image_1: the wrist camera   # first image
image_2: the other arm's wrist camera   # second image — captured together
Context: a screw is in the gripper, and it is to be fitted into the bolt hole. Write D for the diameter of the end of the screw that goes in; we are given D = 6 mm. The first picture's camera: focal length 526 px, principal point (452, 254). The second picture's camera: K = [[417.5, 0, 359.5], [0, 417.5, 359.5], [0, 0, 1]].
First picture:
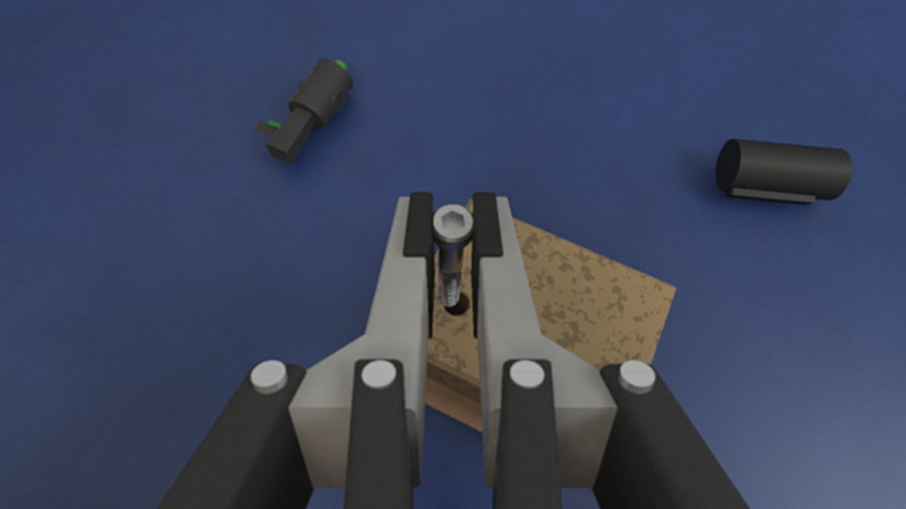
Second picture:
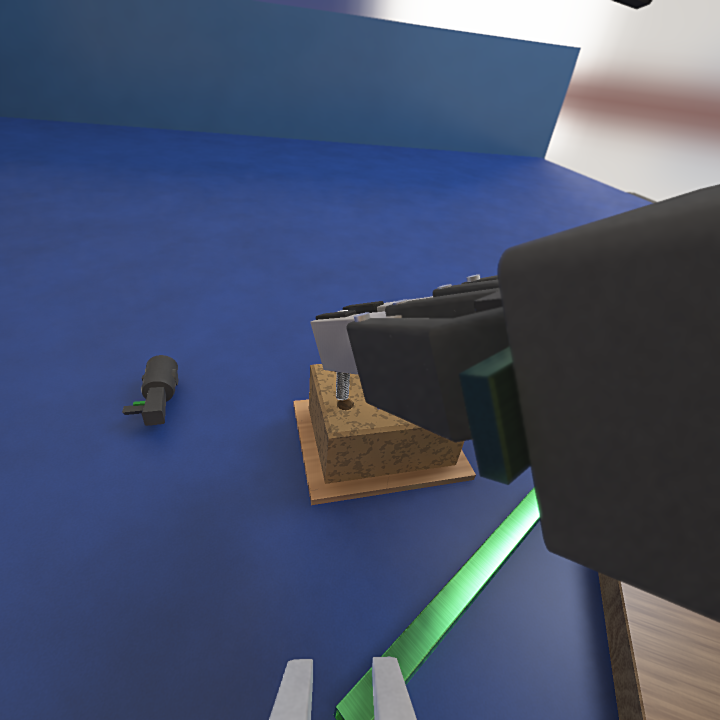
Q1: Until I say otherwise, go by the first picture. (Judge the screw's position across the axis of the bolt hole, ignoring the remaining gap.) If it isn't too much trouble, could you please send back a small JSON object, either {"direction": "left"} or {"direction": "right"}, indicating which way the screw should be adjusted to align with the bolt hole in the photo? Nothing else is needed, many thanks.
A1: {"direction": "right"}
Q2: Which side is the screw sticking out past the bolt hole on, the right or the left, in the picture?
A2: left
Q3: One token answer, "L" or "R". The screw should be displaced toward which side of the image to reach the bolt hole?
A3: R
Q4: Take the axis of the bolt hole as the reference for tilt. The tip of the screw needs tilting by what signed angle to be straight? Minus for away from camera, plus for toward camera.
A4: -5°
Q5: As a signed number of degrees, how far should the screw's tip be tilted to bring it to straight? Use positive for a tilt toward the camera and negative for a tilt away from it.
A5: -5°
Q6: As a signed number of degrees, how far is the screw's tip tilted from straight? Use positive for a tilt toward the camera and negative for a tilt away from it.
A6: +5°
